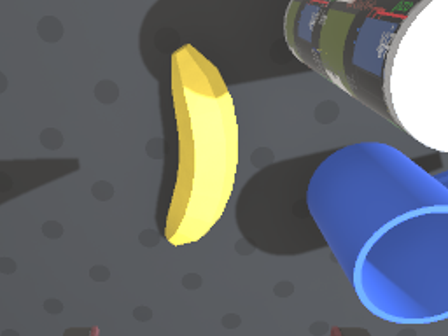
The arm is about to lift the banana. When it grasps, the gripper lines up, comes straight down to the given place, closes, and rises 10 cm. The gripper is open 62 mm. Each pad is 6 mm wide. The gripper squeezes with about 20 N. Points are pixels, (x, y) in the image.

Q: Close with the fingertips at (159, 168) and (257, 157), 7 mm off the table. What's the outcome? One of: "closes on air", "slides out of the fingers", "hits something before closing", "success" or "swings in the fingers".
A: success
